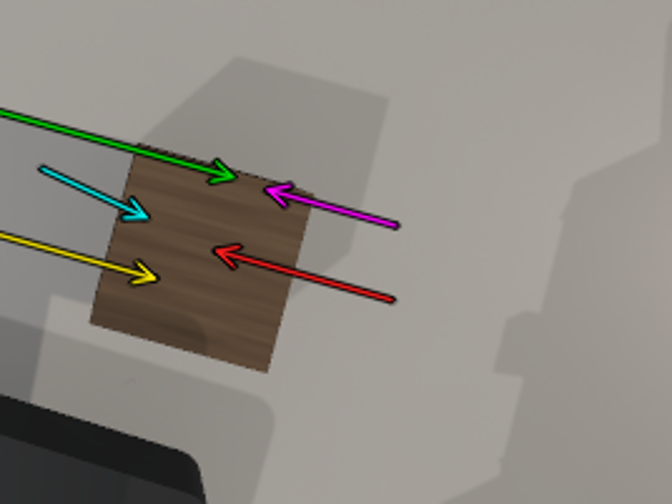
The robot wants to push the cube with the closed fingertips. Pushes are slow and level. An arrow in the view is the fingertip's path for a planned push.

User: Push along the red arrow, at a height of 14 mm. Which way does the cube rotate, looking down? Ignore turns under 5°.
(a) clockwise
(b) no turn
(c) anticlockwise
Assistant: b
